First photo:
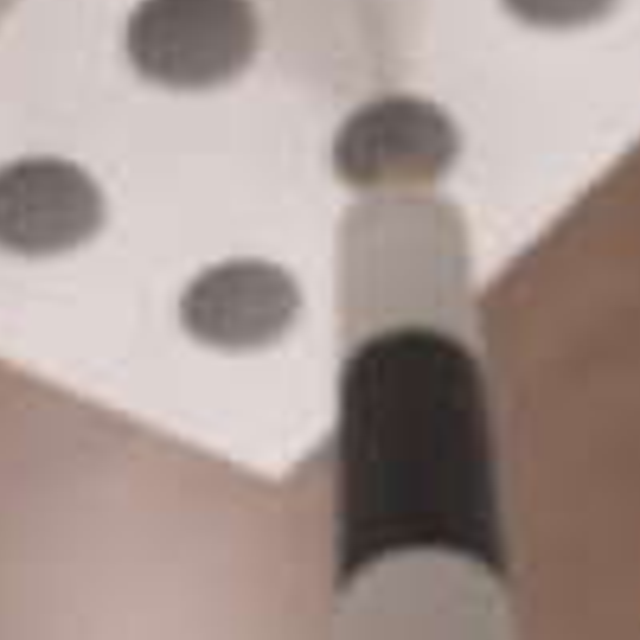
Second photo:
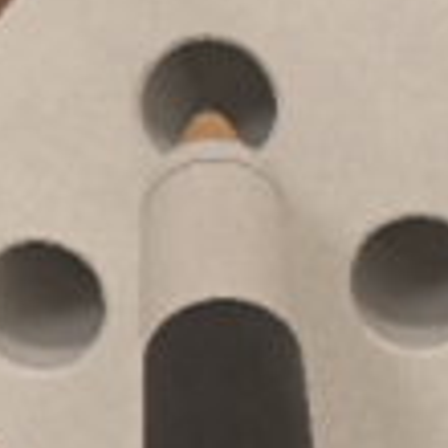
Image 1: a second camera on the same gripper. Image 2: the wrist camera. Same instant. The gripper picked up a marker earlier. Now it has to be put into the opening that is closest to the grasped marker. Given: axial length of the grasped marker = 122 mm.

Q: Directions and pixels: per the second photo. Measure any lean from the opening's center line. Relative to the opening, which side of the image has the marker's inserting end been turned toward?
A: Left

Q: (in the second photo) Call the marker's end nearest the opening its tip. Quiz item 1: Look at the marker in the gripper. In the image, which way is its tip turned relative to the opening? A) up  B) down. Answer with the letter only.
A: A

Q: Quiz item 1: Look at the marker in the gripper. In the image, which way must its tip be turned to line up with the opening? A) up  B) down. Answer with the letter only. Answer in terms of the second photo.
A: B
